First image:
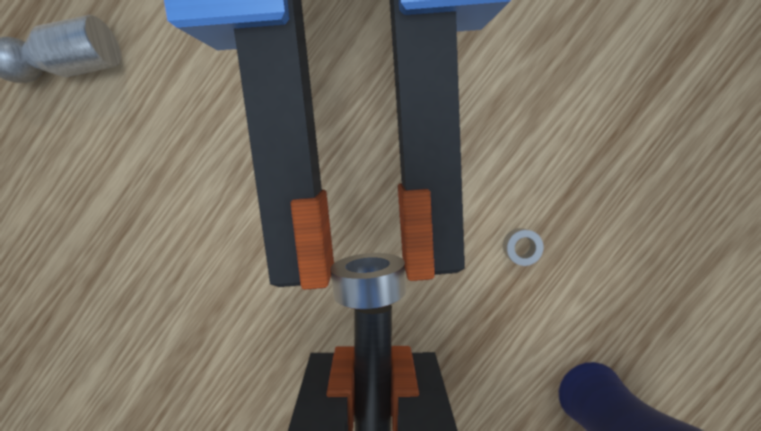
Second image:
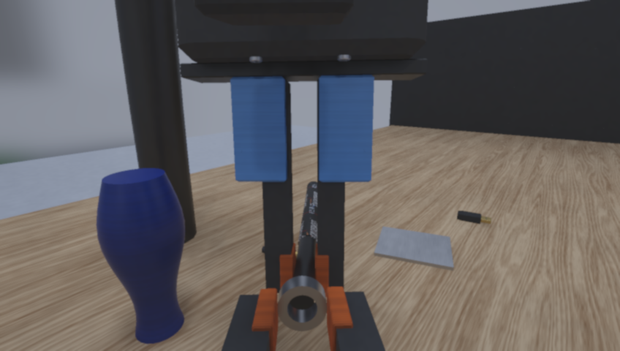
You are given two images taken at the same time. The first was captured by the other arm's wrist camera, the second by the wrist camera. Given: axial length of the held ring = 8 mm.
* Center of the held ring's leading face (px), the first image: (370, 292)
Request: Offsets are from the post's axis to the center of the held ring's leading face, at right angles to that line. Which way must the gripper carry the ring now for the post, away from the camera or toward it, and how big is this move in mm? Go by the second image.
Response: Away from the camera, 8.6 mm.
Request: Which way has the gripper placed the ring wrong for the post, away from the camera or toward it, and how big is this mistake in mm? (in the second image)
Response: Toward the camera, 8.6 mm.
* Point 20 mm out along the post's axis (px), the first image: (373, 235)
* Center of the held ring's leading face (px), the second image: (302, 297)
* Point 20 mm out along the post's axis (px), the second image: (297, 341)
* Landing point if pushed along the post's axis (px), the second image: (303, 286)
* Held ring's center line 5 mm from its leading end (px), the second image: (302, 304)
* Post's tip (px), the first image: (373, 306)
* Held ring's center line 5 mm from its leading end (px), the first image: (368, 274)
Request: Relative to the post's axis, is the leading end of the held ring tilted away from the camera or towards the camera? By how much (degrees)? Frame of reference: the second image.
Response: 6° away
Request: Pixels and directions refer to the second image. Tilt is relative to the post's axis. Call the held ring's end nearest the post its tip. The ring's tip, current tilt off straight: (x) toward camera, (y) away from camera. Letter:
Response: y
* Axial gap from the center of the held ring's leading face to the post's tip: 0.0068 m
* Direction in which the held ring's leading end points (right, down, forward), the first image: [0.08, 0.98, 0.19]
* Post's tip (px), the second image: (301, 303)
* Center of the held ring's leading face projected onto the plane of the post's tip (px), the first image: (369, 318)
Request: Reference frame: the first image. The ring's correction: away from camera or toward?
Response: Away from the camera.
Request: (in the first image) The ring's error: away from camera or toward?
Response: Toward the camera.
